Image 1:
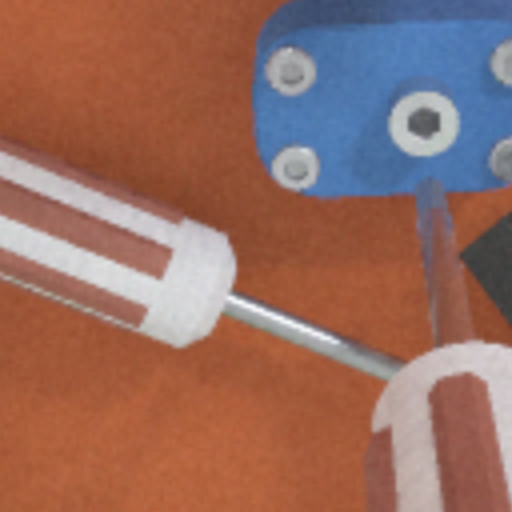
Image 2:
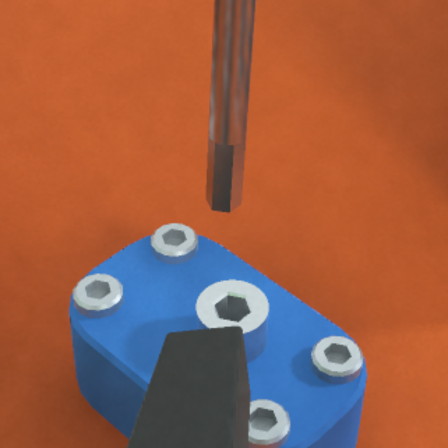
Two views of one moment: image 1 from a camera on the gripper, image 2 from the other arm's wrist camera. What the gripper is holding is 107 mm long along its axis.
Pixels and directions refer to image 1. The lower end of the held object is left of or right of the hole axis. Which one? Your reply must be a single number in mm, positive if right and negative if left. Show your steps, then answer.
Tip at [429, 191], hole at [424, 124]
Gap along the axis ≈ 18.2 mm
Pushed straight in, it lands at [419, 134]
Its miss has a component of 6.0 px left
Scale that way ≈ 7.57 px/mm
Offset = 6.0 / 7.57 = 0.8 mm
Answer: -0.8

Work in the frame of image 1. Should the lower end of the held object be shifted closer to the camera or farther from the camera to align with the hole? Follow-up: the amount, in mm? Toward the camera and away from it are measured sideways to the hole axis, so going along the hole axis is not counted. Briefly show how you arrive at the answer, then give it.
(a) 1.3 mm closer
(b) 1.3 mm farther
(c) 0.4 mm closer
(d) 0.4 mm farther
Image 1: tip at [429, 191], hole at [424, 124]
Image 2: tip at [223, 203], hole at [232, 306]
Let g be the gap along the axis, d the offset away from image 1's camera, and s the offset to the right in image 1
s ≈ -0.8 mm
In image 1 it looks 8.2 mm out along the axis: 0.38 g + 0.92 d = 8.2
In image 2 it looks 11.8 mm out along the axis: 0.67 g - 0.61 d - 0.42 s = 11.8
Solving: g = 18.3 mm, d = 1.3 mm
Answer: a

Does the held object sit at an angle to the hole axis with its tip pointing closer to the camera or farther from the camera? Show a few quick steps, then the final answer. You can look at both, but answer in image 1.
If it were straight, the held object would be seen about 25° from end-on
It's seen about 22° from end-on
Its rear end leans 25 - 22 = 3° closer to the camera, so its tip points farther from the camera
Answer: Farther
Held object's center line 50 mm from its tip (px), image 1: [463, 391]
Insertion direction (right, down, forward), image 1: [-0.03, -0.48, 0.87]
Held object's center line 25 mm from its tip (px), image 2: [234, 15]
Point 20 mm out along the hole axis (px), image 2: [235, 188]
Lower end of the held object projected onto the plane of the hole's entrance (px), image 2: [221, 310]

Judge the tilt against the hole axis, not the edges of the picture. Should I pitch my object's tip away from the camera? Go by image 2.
Yes.

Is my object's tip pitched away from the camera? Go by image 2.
No.
